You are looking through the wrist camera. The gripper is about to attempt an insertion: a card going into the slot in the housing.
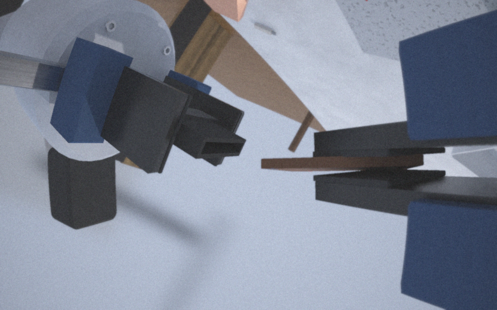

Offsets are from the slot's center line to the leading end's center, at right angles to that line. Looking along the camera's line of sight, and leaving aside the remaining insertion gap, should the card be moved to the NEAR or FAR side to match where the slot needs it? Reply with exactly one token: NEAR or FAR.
FAR
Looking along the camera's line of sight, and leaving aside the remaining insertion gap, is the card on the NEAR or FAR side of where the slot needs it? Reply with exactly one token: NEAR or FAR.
NEAR
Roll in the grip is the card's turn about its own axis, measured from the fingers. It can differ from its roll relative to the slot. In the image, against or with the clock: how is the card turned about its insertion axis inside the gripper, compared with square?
with the clock
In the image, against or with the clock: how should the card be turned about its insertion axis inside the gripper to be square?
against the clock
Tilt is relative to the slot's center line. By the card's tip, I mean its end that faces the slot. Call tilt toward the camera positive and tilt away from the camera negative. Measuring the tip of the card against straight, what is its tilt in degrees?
-10°
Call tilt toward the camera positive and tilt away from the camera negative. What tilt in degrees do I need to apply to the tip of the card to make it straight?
+10°
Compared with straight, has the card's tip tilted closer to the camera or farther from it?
Farther from the camera.
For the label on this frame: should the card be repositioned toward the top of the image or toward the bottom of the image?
Bottom
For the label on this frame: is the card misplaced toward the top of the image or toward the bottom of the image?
Top
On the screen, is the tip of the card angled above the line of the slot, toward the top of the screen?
No
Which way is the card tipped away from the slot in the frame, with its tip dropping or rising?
dropping
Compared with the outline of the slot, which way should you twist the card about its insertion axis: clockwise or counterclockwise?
Twist it counterclockwise.
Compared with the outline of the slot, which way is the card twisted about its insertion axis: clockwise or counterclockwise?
It's twisted clockwise.
